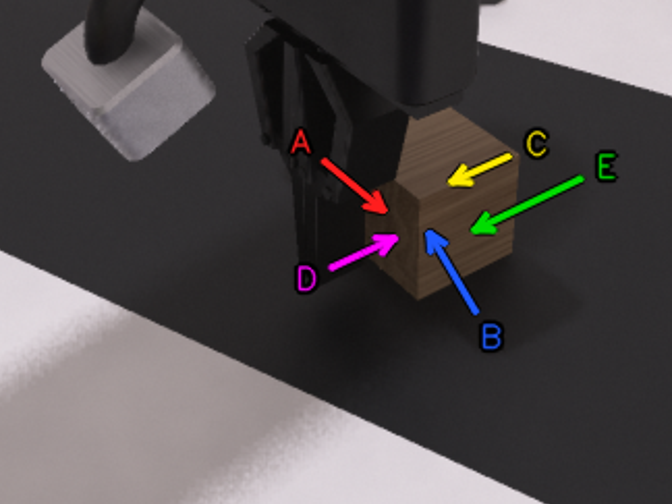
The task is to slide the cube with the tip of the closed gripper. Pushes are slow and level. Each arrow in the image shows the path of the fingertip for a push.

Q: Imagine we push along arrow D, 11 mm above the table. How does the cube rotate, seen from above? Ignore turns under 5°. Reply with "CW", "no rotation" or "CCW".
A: no rotation
